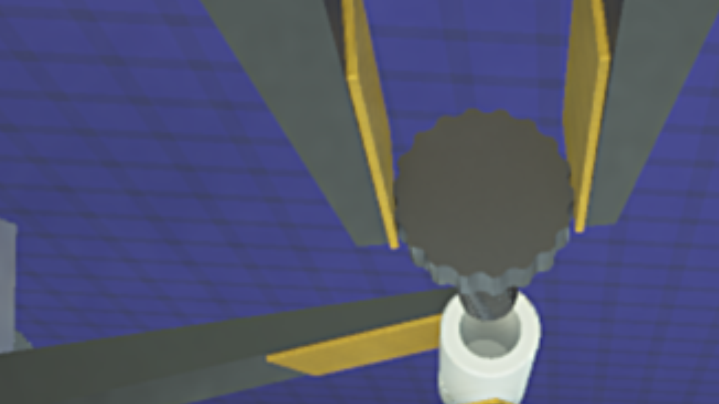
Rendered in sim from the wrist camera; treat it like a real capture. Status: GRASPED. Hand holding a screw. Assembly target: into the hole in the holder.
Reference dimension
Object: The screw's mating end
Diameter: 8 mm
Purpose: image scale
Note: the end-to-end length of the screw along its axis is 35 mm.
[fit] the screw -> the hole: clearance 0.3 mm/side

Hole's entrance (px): (490, 328)
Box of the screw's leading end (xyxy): [459, 265, 518, 321]

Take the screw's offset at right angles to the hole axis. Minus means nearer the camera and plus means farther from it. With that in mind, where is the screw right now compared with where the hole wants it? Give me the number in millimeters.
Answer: +2 mm

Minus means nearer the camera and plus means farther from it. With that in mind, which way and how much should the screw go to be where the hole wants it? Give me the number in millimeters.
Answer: -2 mm
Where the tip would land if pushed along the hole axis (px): (485, 312)
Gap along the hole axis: 8 mm
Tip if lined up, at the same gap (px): (493, 310)
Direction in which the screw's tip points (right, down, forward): [-0.06, 0.31, 0.95]
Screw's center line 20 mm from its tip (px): (486, 241)
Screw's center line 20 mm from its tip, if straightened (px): (496, 240)

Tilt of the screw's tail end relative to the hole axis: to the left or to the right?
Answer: Left
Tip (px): (488, 293)
